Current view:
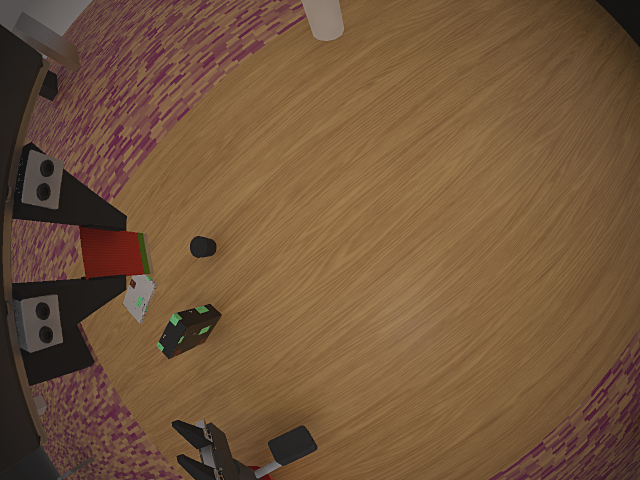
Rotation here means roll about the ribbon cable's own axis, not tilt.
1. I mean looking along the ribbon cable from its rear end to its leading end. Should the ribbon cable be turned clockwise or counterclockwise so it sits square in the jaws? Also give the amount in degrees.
Clockwise, 14.3 deg
